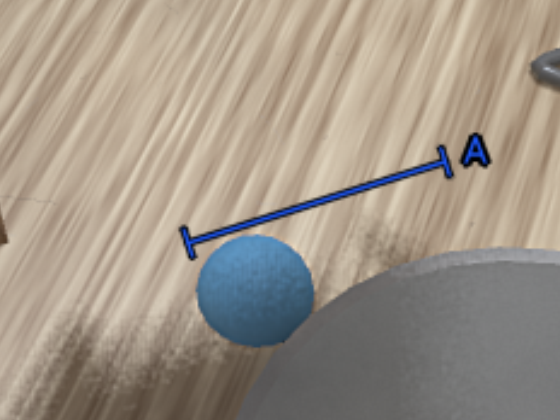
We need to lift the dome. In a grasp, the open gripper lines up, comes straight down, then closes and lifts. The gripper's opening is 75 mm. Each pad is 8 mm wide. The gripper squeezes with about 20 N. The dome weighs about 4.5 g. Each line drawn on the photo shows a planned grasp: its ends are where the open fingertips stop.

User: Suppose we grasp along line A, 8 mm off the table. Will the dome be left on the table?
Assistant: Yes
